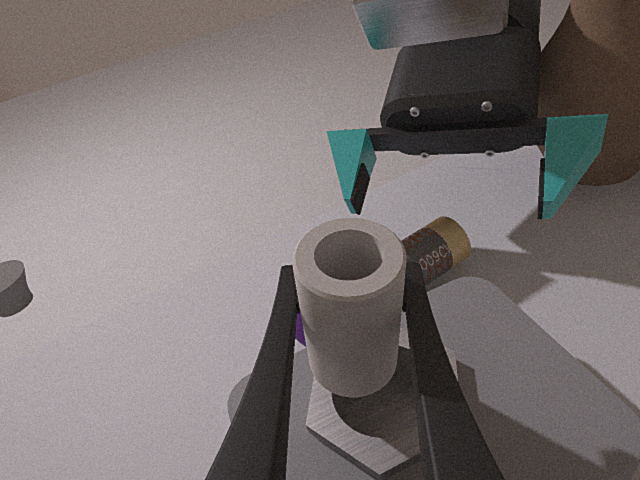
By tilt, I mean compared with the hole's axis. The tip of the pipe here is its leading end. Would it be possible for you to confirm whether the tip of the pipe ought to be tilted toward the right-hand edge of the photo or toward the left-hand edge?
It ought to be tilted toward the right-hand edge.

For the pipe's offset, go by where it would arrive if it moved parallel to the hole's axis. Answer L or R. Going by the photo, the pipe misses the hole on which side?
L

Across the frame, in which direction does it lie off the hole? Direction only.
left

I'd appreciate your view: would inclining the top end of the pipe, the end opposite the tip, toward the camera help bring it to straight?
No

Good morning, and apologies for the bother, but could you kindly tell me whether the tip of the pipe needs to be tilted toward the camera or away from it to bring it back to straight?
Toward

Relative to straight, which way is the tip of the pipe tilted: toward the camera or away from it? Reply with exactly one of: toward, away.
away

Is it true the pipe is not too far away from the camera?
No
